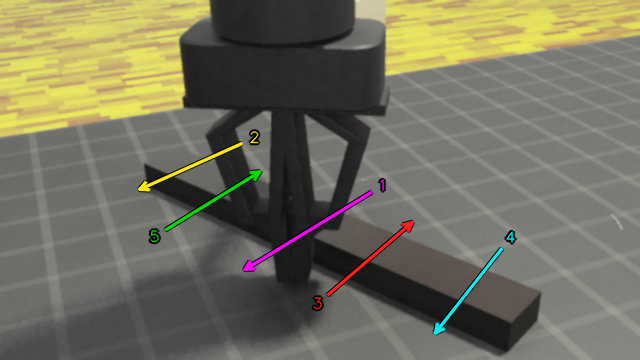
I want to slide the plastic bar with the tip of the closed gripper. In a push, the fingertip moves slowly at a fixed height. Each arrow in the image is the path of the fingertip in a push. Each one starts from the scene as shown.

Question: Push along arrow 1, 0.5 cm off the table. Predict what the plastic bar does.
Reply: It slides, and turns counterclockwise by about 30° (seen from above).

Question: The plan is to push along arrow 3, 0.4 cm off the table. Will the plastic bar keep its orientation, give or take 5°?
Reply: No.

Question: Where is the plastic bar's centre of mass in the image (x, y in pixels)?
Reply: (310, 229)

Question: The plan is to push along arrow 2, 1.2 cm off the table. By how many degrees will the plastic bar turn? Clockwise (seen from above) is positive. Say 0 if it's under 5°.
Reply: -20
